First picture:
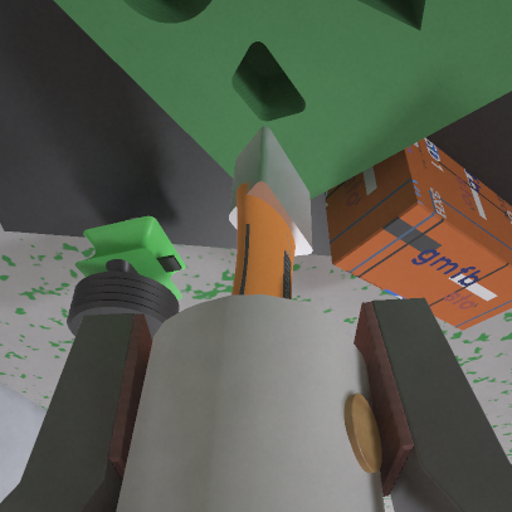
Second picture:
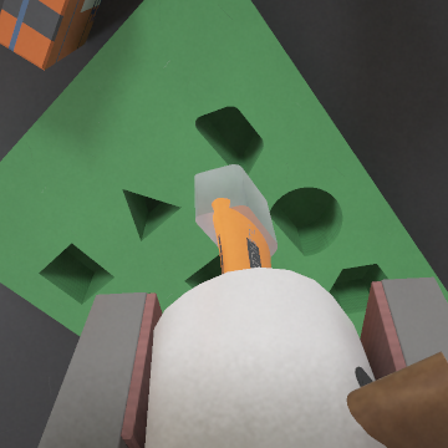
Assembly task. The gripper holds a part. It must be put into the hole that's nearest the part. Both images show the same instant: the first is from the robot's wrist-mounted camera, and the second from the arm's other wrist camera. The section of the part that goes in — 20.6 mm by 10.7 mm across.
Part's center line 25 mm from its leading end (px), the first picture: (267, 228)
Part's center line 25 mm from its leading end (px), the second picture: (242, 238)
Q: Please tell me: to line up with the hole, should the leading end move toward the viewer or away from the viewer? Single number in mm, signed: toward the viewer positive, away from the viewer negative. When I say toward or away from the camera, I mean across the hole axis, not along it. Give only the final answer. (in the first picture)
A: -1.8
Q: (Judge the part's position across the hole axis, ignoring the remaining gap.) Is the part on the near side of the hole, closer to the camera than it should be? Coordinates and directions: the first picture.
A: Yes
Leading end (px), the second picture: (234, 182)
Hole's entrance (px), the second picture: (233, 138)
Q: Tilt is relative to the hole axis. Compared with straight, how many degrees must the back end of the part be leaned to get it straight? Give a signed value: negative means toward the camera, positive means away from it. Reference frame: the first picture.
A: +5.4°
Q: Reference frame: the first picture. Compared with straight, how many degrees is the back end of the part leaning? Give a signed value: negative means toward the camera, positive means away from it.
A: -5.4°
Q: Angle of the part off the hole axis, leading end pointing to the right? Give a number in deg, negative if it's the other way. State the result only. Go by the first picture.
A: 2.3
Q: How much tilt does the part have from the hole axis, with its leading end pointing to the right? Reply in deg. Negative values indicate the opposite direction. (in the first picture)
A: 2.3
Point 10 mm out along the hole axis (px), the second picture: (234, 150)
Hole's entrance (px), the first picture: (265, 89)
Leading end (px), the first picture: (270, 155)
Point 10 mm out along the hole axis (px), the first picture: (266, 112)
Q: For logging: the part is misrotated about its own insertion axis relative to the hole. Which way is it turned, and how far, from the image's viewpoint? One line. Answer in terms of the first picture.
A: clockwise 5.1 degrees
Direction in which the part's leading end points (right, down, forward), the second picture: [-0.10, -0.69, 0.72]
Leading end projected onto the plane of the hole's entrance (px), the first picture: (268, 82)
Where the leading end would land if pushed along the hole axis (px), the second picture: (231, 145)
